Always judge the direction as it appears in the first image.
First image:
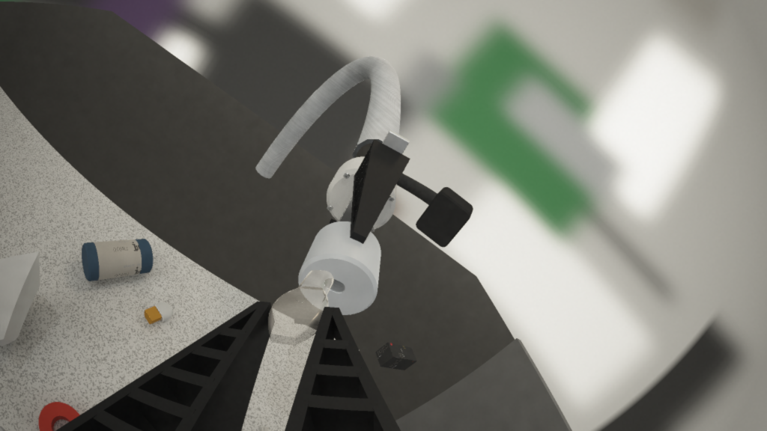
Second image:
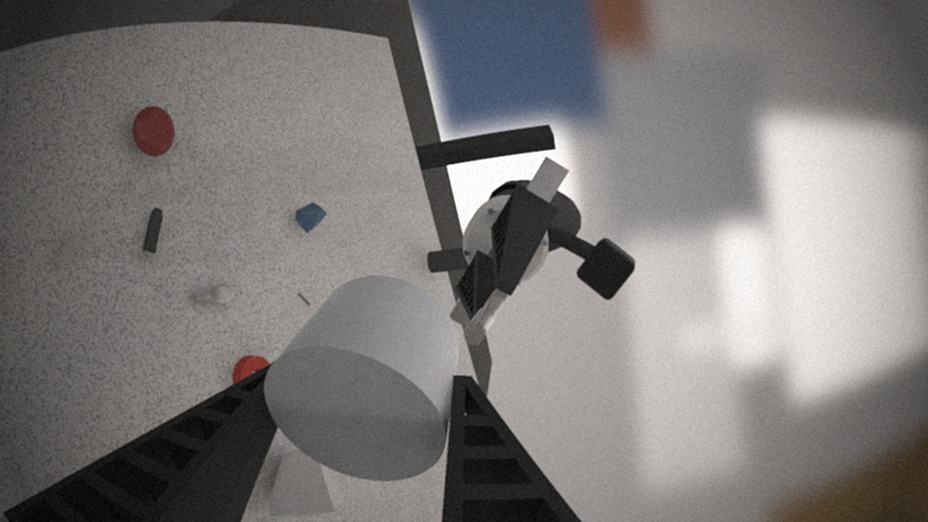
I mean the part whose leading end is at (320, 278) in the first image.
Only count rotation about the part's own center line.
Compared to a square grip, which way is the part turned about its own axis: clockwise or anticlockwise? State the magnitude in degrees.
1 degree clockwise
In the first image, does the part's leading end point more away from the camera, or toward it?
away
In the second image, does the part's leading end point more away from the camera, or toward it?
toward
